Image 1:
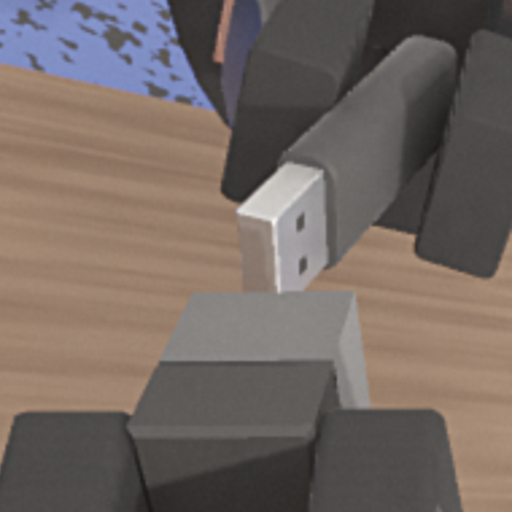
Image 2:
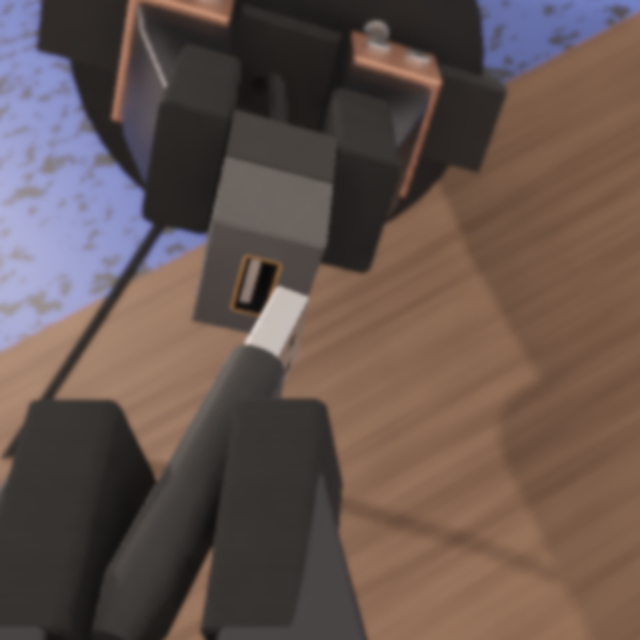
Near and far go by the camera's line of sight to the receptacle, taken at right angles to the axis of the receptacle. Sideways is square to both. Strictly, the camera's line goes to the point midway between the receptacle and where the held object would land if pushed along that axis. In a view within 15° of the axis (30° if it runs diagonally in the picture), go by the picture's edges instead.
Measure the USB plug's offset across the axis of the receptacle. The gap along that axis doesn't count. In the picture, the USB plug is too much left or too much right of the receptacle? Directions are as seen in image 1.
Too much left
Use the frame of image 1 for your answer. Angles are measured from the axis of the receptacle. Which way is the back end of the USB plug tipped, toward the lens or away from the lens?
Toward the lens
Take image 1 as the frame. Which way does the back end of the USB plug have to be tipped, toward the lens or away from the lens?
Away from the lens
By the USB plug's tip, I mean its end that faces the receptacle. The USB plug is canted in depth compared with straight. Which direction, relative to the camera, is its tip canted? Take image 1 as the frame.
Away from the camera
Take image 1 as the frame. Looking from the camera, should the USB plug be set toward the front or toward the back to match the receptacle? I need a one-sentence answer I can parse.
It should be set toward the back.
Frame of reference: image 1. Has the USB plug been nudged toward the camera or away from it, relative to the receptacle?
Toward it
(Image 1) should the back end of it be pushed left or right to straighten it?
left
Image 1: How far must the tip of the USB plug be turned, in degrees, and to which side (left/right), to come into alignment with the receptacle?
13 degrees, right
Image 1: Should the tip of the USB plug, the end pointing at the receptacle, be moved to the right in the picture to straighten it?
Yes
